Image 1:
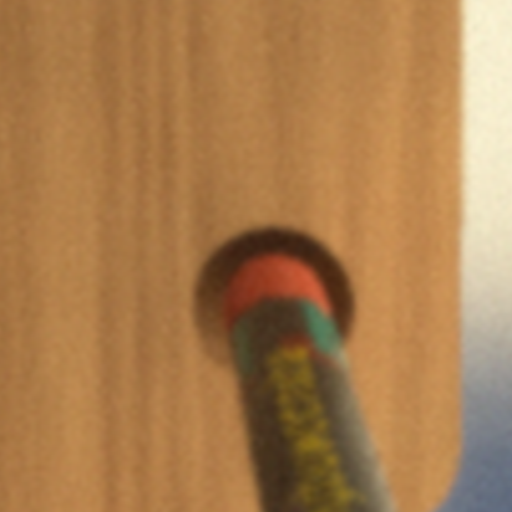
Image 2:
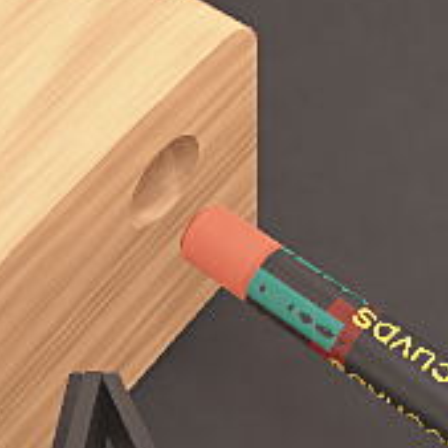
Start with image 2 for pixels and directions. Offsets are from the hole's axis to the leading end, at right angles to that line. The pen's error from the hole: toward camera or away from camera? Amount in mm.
Toward camera, 1.3 mm.
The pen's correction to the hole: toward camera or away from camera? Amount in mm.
Away from camera, 1.3 mm.
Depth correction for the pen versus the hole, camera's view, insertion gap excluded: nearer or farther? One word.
farther
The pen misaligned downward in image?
Yes
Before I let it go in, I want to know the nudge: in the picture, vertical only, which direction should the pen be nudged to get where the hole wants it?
Up
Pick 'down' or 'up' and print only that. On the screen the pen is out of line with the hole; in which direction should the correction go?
up
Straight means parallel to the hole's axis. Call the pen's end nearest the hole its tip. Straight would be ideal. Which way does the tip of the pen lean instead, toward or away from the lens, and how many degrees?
Away from the lens, 4.2°
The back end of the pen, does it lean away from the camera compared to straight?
No
